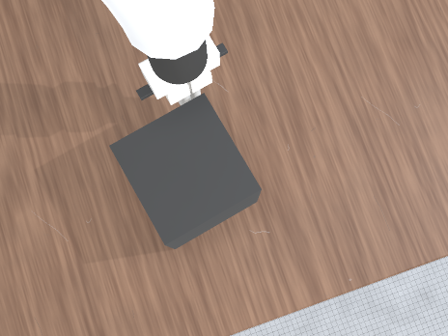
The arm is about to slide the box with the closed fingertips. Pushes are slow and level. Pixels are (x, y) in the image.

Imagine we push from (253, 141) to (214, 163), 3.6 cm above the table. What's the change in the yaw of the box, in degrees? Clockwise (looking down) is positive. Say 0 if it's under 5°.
0
